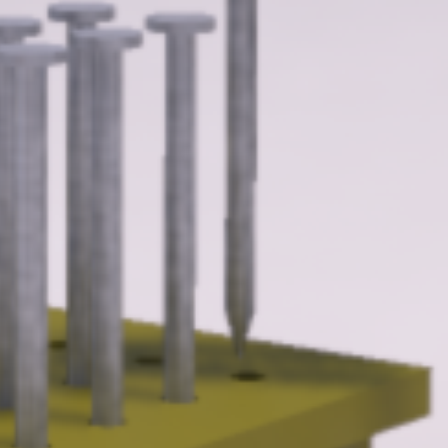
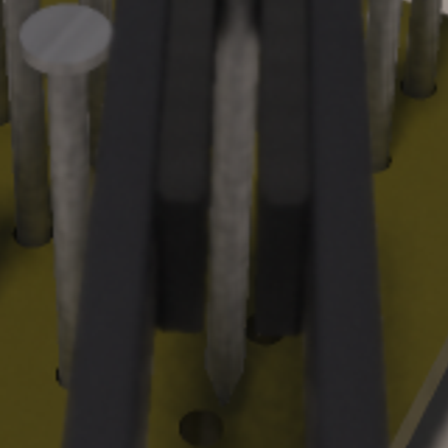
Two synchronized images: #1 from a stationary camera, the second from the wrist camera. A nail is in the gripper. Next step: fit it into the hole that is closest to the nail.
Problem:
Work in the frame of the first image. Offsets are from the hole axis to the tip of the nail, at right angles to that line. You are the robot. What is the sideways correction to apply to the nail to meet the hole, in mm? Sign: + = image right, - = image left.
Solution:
+1 mm
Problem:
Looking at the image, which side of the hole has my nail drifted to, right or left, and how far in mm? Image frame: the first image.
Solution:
Left, 1 mm
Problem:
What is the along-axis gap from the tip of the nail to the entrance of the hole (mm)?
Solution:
1
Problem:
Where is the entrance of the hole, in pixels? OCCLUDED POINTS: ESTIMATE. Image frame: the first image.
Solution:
(248, 376)
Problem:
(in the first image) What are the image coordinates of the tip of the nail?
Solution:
(239, 357)
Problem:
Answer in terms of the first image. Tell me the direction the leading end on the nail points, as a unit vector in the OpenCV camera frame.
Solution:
[0.00, 0.98, 0.18]
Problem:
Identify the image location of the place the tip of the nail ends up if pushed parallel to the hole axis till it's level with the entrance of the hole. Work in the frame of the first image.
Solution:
(239, 372)
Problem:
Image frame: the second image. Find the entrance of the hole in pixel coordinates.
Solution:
(201, 428)
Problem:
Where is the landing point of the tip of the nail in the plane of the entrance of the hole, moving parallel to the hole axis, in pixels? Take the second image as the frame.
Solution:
(223, 416)
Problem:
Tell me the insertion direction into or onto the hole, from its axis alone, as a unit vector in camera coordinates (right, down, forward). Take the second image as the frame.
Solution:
[-0.02, 0.85, 0.53]
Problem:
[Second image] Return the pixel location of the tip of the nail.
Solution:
(223, 404)
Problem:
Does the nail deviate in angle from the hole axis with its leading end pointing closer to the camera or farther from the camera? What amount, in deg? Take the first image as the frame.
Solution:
0°
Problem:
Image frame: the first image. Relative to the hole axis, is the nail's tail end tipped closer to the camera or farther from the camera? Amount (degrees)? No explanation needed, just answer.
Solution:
0°
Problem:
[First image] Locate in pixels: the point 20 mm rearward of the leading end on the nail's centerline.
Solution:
(240, 128)
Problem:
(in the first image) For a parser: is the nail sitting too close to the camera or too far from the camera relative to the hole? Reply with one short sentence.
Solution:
It is too far from the camera.
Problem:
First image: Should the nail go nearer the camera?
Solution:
Yes
